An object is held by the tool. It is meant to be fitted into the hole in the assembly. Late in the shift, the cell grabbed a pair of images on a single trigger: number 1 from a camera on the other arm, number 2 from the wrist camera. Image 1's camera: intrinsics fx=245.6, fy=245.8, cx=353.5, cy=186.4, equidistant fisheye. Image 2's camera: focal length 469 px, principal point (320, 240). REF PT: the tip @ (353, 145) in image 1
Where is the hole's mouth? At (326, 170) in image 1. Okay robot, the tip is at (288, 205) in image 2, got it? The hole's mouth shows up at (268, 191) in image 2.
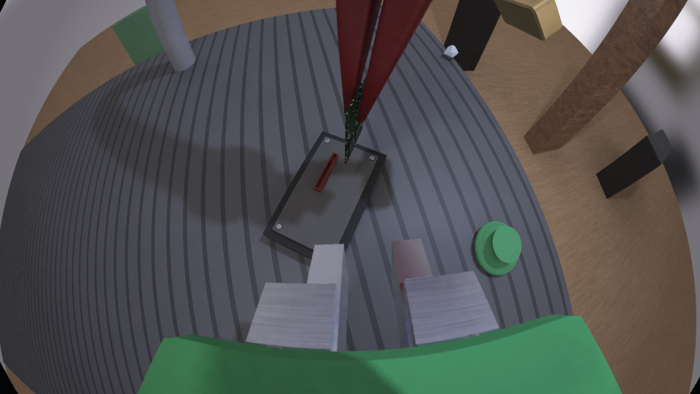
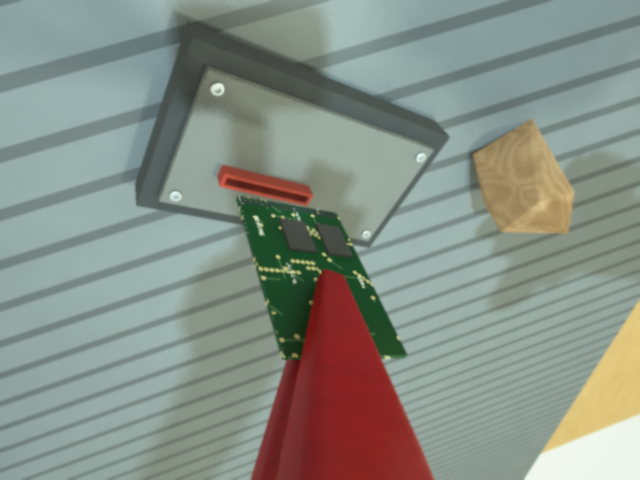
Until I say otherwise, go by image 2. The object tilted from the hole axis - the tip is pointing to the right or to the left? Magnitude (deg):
0 deg
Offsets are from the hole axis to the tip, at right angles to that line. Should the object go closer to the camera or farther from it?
Farther
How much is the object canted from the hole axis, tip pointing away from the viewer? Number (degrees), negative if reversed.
0
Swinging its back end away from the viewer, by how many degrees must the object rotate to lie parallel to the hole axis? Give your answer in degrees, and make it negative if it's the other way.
0
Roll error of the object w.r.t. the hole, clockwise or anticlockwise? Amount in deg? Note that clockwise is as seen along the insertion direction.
anticlockwise, 3 deg
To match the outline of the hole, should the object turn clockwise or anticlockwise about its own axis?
clockwise
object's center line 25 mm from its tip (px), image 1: (355, 127)
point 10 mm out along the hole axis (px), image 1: (325, 165)
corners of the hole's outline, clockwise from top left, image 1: (333, 153), (336, 154), (318, 188), (315, 186)
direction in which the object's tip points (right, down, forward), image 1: [-0.04, 0.41, 0.91]
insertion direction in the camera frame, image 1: [-0.04, 0.41, 0.91]
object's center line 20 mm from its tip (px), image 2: (304, 244)
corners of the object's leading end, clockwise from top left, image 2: (237, 195), (336, 212), (334, 215), (236, 198)
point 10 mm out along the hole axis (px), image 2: (273, 205)
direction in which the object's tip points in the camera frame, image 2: [-0.30, -0.68, 0.67]
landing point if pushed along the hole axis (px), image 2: (263, 142)
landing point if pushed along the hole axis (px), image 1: (352, 168)
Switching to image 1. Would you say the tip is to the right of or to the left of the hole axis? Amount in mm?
right, 25.8 mm
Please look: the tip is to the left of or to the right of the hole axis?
right
